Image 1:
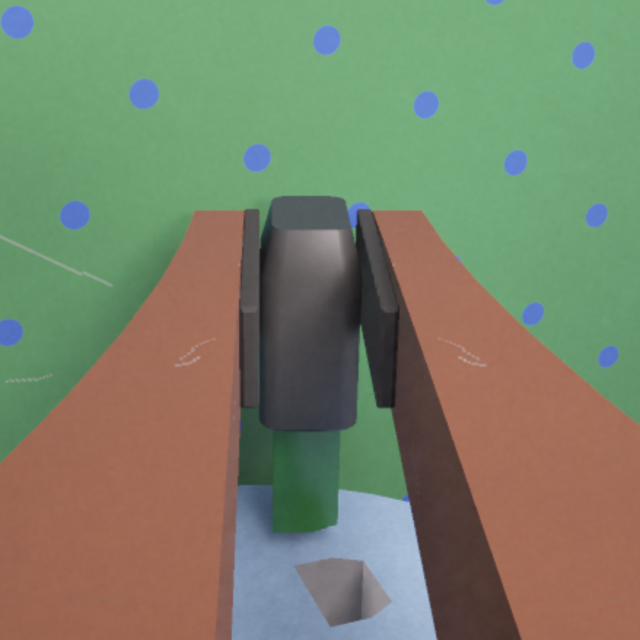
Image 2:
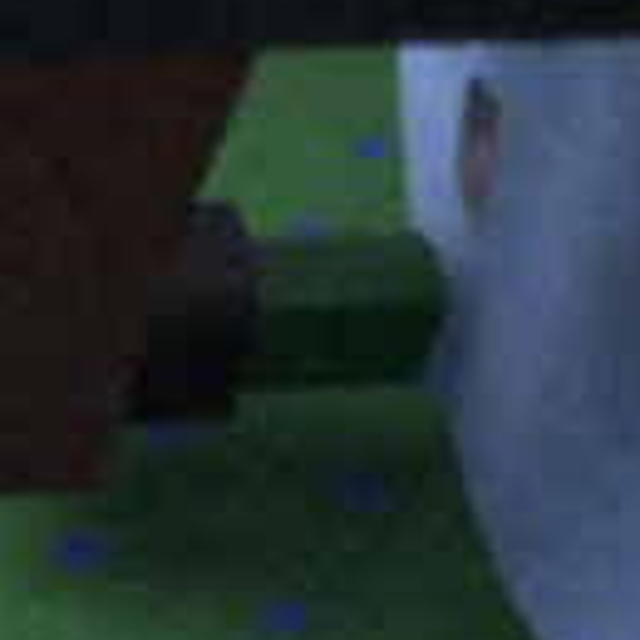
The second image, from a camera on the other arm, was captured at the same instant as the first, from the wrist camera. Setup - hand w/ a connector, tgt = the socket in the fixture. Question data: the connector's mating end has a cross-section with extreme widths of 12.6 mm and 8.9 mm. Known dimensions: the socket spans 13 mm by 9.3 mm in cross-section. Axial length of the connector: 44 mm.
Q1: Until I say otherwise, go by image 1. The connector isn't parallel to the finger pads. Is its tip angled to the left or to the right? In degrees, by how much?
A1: 0 deg
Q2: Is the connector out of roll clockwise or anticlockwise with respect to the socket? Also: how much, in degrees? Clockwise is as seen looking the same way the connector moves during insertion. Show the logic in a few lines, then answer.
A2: Across its tip, its midline runs from [272, 507] to [335, 507]
Matched to the socket, that would run from [274, 513] to [333, 502]
So it's rolled about 19° clockwise
Answer: clockwise, 19 deg
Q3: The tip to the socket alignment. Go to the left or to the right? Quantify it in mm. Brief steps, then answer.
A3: Tip at [304, 507], socket at [344, 587]
Gap along the axis ≈ 2.6 mm
Pushed straight in, it lands at [303, 523]
Its miss has a component of 42.2 px to the left
Scale that way ≈ 7.41 px/mm
Offset = 42.2 / 7.41 = 5.7 mm
Answer: right, 5.7 mm
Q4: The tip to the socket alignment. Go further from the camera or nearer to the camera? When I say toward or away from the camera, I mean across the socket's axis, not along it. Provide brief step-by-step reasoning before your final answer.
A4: Image 1: tip at [304, 507], socket at [344, 587]
Image 2: tip at [426, 300], socket at [475, 150]
Let g be the gap along the axis, d the offset away from image 1's camera, and s the offset to the right in image 1
s ≈ -5.7 mm
In image 1 it looks 10.5 mm out along the axis: 0.8 g + 0.6 d + 0.01 s = 10.5
In image 2 it looks 12.8 mm across the axis (down is positive): 0.58 d - 0.81 s = 12.8
Solving: g = 2.6 mm, d = 14.1 mm
Answer: nearer
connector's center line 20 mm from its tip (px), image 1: [306, 379]
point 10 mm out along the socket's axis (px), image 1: [346, 521]
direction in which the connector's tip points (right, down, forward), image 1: [0.00, 0.93, 0.36]
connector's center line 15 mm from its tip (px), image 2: [257, 309]
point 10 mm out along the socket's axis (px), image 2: [361, 155]
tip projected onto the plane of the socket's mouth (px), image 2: [455, 298]
